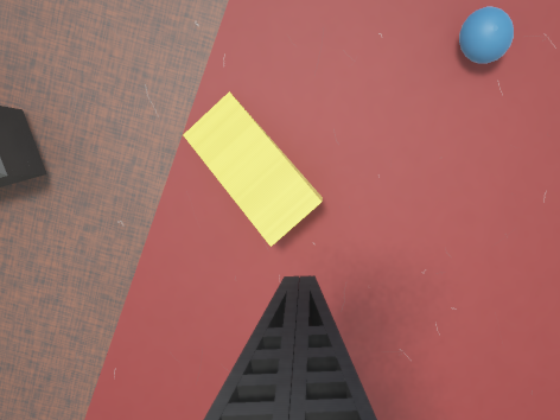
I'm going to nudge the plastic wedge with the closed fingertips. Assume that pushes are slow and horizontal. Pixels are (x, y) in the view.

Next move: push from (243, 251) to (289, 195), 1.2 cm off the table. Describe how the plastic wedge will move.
It slides, and turns counterclockwise by about 30° (seen from above).
